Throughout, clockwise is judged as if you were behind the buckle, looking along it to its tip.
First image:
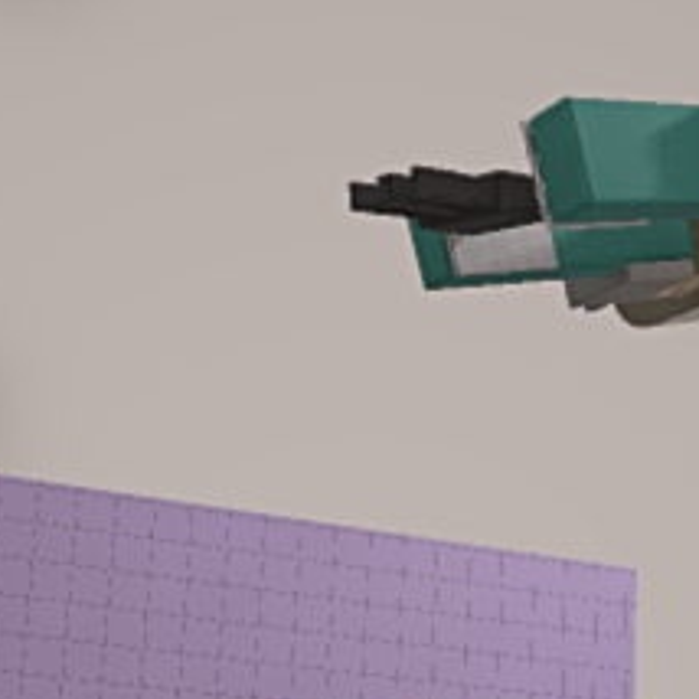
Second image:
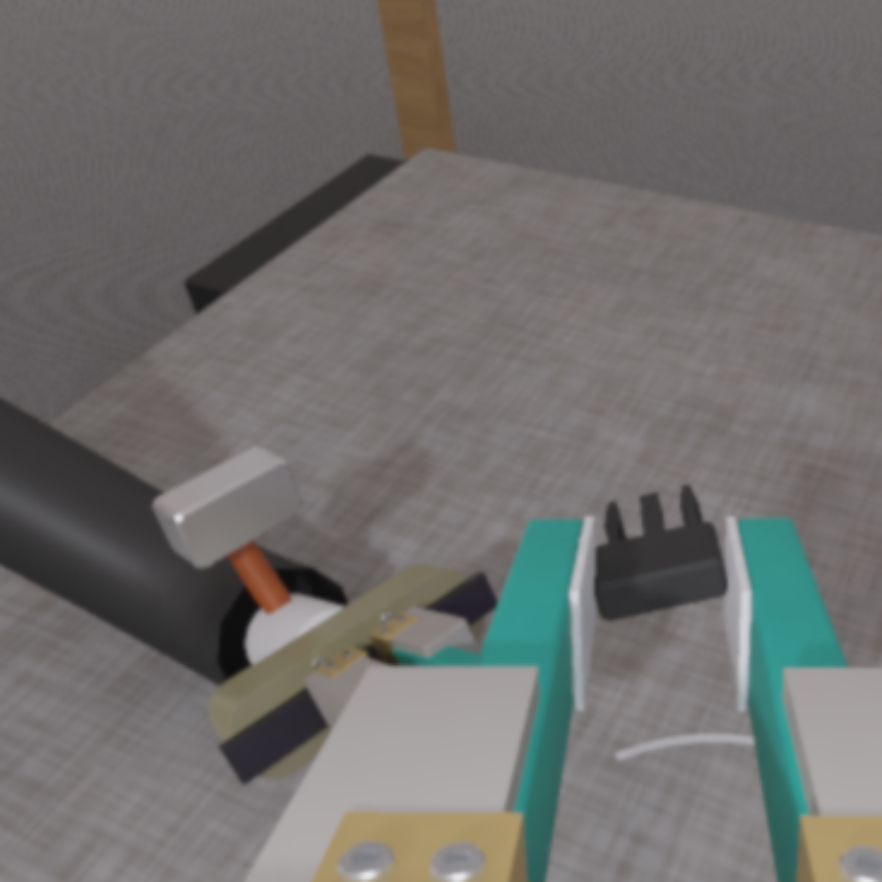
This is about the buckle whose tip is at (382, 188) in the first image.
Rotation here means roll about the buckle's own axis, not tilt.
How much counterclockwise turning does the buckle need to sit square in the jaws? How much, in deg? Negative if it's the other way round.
-12
